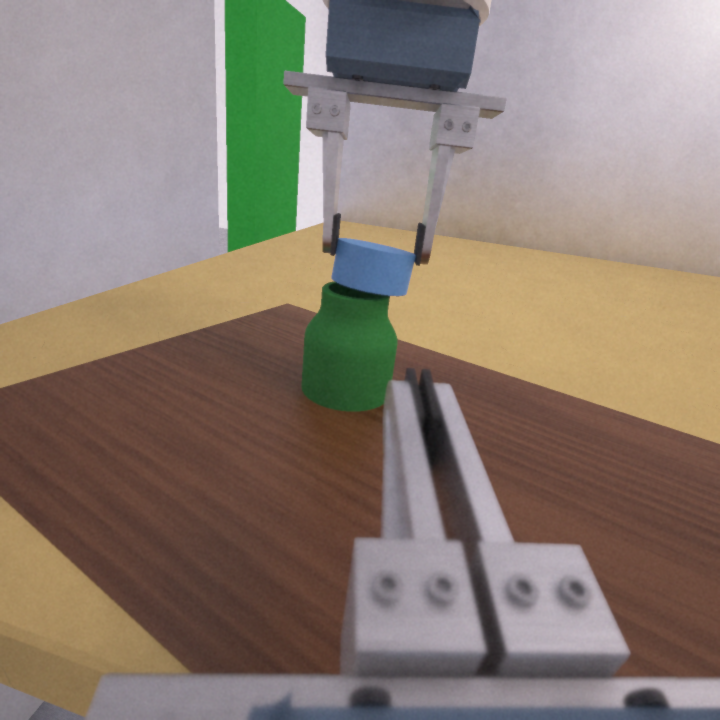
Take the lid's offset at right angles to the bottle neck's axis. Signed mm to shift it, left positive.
6.6 mm

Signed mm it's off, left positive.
-6.6 mm

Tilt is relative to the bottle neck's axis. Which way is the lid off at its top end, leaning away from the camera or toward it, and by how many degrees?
Away from the camera, 5.6°

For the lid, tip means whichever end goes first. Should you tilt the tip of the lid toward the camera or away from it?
away

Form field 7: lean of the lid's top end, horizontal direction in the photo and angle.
Right, 5.5°

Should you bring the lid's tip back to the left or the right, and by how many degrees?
The right, 5.5°
